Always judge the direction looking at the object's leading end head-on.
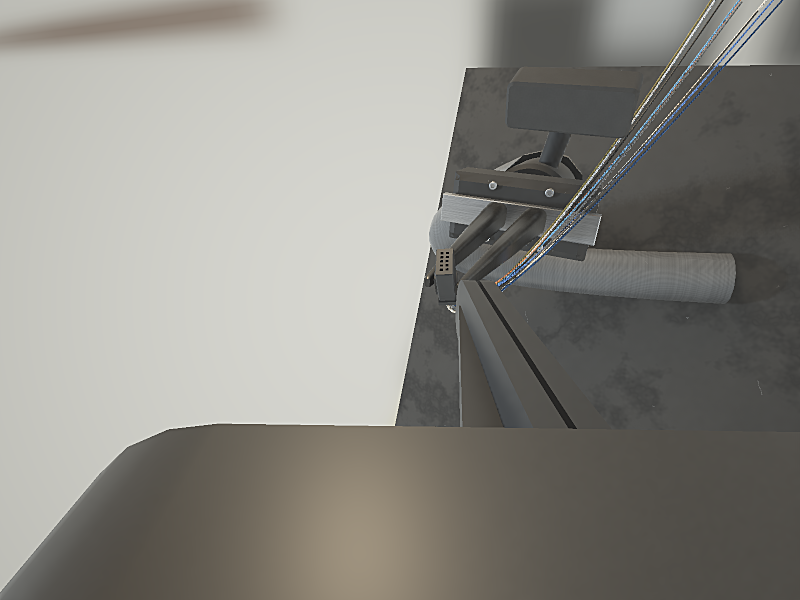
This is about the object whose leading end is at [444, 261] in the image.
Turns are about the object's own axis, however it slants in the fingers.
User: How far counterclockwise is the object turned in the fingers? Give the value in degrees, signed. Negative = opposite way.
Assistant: +19
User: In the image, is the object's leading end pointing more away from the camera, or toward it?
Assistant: Toward
